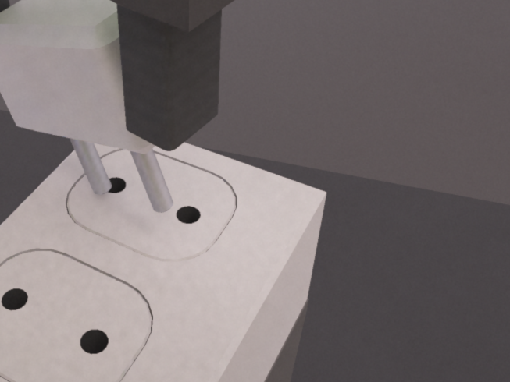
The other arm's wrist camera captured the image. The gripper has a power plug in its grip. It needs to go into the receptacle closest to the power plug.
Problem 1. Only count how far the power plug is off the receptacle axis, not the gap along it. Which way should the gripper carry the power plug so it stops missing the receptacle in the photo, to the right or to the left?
It should carry it to the right.
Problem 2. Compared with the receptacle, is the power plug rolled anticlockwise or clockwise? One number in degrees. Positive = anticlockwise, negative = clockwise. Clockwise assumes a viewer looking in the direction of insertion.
-10.0
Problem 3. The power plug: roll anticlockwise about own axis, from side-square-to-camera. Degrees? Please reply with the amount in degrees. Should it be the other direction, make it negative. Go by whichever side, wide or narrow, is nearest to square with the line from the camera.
33.6
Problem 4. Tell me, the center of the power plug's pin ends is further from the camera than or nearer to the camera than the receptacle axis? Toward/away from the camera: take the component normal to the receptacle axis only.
Nearer
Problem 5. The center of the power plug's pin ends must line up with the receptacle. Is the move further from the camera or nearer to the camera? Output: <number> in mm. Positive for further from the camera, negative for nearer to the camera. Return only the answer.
4.2
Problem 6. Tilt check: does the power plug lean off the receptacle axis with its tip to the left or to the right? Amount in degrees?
Right, 15.7°
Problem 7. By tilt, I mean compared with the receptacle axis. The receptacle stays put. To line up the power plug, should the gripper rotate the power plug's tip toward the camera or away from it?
Rotate the tip 12.1° away from the camera.
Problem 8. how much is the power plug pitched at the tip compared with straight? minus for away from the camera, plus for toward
+12.1°
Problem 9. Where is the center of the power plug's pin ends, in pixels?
(132, 198)
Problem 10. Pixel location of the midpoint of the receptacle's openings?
(150, 199)
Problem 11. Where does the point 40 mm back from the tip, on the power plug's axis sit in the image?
(62, 30)
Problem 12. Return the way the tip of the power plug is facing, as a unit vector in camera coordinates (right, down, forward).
[0.34, 0.82, 0.45]
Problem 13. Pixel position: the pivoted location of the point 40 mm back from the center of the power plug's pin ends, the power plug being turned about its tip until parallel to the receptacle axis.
(120, 39)
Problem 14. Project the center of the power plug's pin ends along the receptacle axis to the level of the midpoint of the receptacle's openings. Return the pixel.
(133, 214)
